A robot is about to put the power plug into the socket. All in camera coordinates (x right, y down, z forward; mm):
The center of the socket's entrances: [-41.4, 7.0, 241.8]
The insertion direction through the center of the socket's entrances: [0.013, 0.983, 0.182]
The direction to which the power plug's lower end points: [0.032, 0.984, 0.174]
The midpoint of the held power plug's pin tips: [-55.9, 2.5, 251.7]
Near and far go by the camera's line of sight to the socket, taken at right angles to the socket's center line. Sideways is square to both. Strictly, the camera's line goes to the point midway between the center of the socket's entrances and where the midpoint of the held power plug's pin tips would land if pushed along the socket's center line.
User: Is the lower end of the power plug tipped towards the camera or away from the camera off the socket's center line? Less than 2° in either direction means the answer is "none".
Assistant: none

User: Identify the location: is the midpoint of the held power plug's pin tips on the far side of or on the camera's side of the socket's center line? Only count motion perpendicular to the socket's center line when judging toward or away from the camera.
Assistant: Far side

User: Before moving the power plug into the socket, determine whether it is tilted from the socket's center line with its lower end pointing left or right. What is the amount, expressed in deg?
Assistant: Right, 1°

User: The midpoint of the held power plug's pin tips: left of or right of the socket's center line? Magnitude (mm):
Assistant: Left, 12 mm
